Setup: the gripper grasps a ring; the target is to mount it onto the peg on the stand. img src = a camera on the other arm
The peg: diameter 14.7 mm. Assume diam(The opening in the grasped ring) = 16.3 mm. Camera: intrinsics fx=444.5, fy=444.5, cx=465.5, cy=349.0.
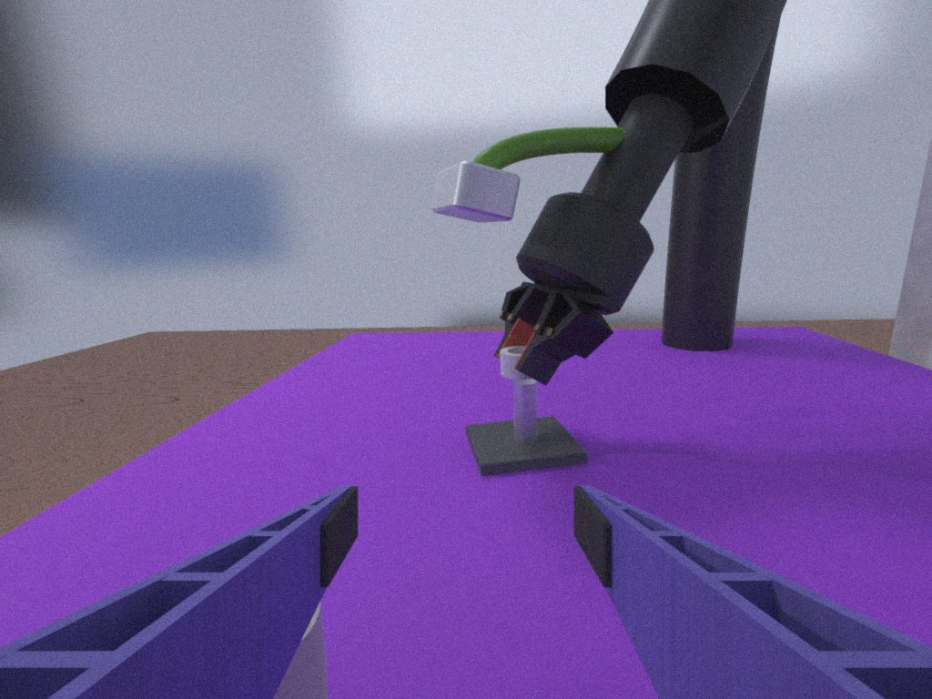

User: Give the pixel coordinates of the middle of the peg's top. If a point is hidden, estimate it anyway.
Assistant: (525, 380)
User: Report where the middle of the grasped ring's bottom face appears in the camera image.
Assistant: (520, 373)
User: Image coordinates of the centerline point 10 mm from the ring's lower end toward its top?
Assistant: (520, 358)
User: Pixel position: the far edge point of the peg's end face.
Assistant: (525, 377)
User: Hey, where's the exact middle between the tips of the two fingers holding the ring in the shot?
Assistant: (518, 370)
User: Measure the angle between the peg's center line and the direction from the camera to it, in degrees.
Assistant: 72°
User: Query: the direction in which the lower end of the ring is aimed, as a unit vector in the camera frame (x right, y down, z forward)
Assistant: [0.04, 0.97, 0.24]
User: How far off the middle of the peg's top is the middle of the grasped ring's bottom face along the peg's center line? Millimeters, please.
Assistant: 6 mm
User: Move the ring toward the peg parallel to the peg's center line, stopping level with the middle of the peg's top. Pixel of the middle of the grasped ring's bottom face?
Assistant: (520, 381)
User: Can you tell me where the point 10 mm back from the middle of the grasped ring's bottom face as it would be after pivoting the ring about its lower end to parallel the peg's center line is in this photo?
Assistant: (520, 358)
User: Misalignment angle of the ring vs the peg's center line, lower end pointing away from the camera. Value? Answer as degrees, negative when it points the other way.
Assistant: 0
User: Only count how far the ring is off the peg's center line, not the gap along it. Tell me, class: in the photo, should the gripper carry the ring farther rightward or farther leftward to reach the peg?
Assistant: It should carry it farther rightward.
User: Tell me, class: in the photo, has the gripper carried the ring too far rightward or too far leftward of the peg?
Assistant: It has carried it too far leftward.
